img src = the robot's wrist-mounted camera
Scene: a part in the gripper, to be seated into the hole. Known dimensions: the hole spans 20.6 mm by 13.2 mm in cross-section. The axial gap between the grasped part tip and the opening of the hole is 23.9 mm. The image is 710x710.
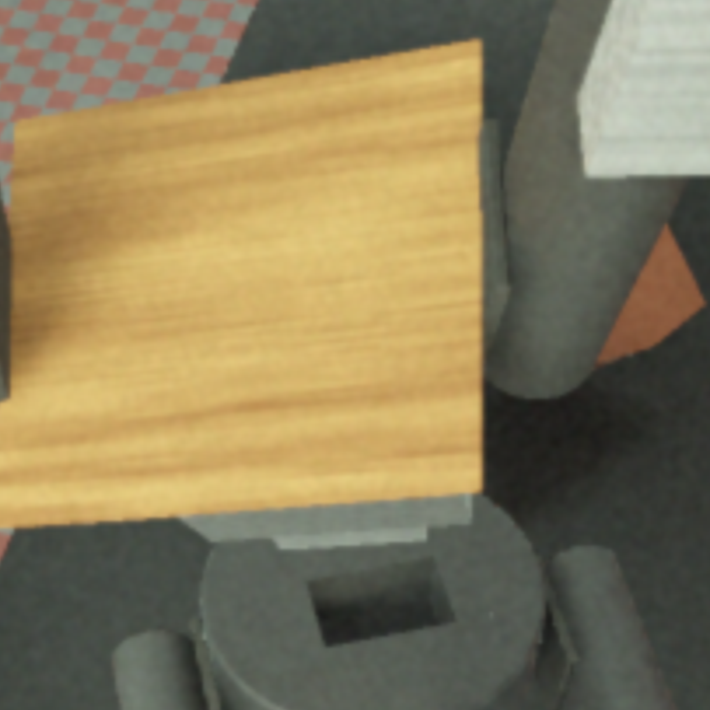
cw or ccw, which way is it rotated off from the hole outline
cw

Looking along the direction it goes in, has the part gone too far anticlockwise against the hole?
No

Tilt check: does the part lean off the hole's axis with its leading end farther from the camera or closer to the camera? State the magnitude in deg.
Farther, 22 deg

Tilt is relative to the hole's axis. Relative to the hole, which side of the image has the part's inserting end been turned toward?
Right
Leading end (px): (355, 502)
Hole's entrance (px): (380, 601)
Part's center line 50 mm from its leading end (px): (259, 342)
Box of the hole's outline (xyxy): [305, 556, 457, 648]
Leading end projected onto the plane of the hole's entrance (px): (351, 607)
